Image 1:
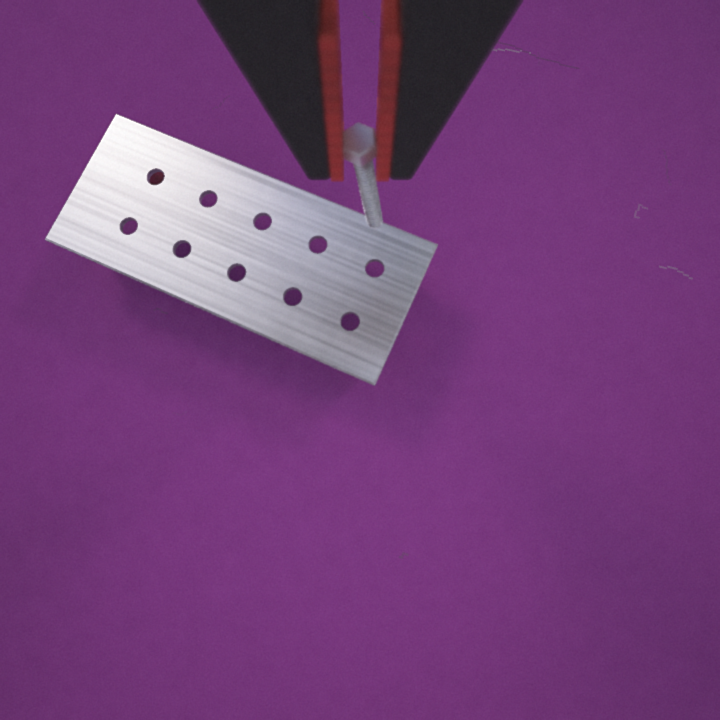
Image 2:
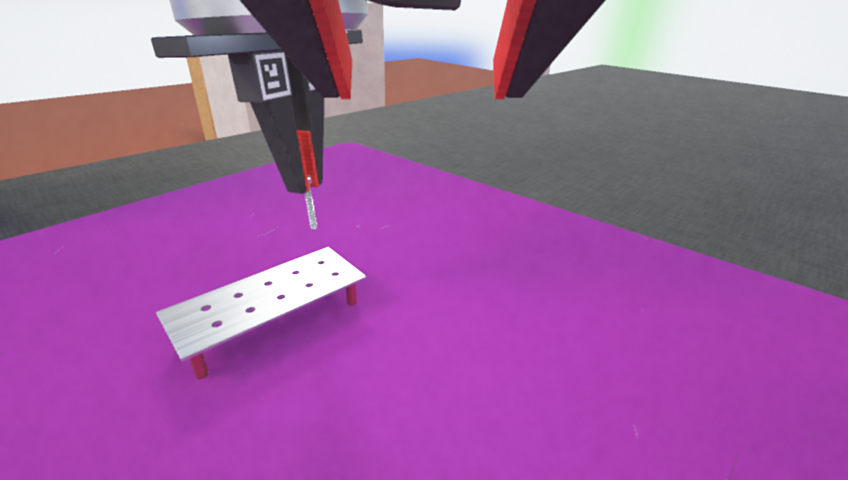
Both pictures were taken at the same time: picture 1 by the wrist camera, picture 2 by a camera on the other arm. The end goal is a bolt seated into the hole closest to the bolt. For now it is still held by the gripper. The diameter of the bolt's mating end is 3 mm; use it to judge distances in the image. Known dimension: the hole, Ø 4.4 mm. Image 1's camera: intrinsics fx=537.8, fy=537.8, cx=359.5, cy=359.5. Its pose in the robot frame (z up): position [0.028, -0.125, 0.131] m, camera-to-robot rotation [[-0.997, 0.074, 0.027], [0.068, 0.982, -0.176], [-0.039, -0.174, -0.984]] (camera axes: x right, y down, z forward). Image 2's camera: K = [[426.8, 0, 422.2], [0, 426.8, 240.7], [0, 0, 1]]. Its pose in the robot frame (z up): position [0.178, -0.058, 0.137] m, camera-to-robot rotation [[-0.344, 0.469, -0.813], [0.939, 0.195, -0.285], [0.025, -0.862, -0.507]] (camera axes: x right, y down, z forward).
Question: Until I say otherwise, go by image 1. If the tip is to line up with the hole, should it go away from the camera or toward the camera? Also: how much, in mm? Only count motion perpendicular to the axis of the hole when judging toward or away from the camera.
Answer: 2.2 mm toward

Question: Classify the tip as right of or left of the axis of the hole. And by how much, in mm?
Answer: 0.3 mm right

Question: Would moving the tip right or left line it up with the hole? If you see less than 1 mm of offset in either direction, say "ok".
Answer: ok

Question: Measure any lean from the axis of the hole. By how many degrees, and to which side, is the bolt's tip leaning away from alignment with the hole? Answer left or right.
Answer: 4 degrees, right

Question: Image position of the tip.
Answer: [374, 221]

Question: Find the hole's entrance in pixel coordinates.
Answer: [374, 268]

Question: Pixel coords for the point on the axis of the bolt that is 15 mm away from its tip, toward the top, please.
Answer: [366, 181]

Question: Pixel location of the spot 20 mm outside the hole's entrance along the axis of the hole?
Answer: [373, 231]

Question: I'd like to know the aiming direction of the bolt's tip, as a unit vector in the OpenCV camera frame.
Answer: [0.11, 0.17, 0.98]

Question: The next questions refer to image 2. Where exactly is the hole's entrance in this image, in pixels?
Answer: [321, 262]

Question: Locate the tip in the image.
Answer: [313, 227]

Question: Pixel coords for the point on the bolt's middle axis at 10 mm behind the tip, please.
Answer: [310, 209]

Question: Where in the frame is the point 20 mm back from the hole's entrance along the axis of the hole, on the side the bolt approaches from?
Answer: [317, 227]

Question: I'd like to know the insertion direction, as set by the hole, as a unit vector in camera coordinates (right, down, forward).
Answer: [-0.03, 0.86, 0.51]

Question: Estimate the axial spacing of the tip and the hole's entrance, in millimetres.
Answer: 19.3

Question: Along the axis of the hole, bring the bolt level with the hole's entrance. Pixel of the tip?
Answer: [317, 261]

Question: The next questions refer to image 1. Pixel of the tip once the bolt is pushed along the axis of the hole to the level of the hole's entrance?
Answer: [375, 258]
